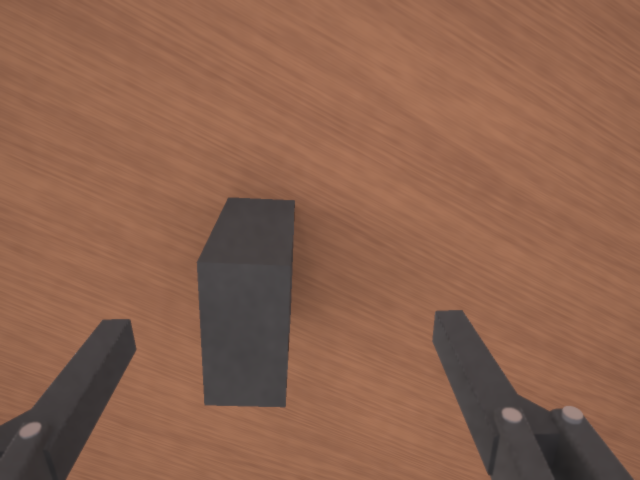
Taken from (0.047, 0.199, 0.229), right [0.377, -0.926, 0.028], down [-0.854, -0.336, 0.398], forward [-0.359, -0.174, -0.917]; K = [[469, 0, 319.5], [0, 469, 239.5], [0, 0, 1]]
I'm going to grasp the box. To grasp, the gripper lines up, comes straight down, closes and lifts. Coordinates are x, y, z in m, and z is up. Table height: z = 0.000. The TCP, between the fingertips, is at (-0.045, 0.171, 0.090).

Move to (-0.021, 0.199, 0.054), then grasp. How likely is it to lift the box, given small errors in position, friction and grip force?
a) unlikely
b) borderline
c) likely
a
